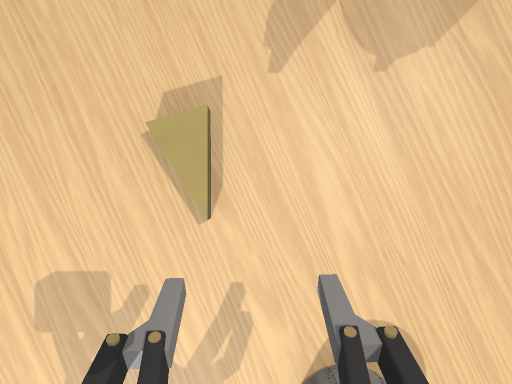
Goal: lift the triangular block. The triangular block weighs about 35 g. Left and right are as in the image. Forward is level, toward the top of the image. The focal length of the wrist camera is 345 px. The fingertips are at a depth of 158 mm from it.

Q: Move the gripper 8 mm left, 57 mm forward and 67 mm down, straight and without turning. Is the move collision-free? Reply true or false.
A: true

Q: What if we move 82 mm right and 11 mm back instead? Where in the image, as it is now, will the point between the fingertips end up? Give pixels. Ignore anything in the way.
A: (429, 306)

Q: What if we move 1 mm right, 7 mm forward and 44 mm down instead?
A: (252, 253)

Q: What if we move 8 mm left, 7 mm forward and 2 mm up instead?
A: (234, 271)

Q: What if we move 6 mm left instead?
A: (238, 284)
